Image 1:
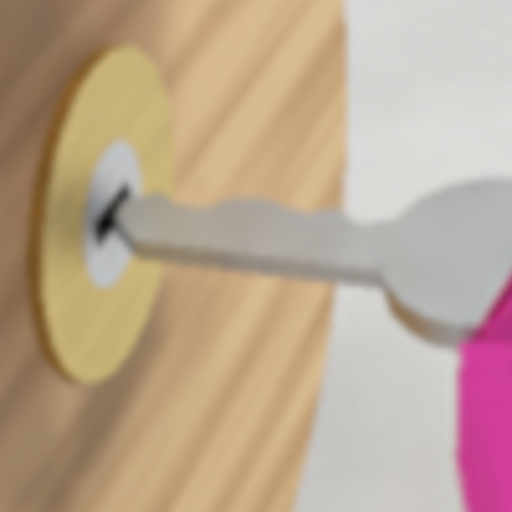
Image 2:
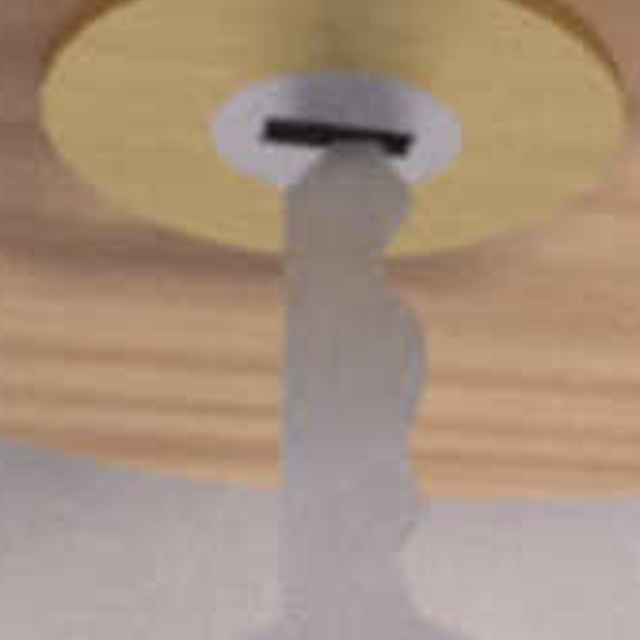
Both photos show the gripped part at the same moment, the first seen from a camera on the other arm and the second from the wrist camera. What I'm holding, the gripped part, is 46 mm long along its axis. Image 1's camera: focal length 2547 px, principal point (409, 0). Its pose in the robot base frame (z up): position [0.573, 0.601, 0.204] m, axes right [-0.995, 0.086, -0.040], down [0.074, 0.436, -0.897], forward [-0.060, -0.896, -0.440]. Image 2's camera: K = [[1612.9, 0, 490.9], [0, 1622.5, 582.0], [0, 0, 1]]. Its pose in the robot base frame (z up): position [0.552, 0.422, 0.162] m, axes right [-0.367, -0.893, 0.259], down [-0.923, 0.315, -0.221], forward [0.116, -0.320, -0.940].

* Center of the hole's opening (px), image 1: (112, 214)
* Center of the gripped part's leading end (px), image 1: (120, 218)
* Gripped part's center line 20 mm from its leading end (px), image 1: (321, 243)
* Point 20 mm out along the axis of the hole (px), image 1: (314, 238)
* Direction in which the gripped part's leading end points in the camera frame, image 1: [-0.96, -0.09, 0.27]
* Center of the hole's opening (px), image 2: (338, 137)
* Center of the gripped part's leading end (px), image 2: (356, 152)
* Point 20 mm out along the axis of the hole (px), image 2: (337, 488)
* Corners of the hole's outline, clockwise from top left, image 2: (265, 115), (417, 132), (406, 158), (258, 142)
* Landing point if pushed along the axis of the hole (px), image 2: (356, 150)
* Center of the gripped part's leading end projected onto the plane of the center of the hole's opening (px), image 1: (118, 218)
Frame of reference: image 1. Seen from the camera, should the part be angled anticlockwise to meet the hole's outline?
No
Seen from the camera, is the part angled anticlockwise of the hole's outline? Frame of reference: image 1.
Yes
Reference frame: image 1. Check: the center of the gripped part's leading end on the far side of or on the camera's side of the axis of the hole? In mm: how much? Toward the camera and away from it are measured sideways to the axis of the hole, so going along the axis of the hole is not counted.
1.7 mm to the far side
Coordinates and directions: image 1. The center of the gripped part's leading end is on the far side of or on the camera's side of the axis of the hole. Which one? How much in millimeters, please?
1.7 mm to the far side
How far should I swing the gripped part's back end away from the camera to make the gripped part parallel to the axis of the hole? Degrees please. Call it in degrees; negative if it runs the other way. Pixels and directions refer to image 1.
0
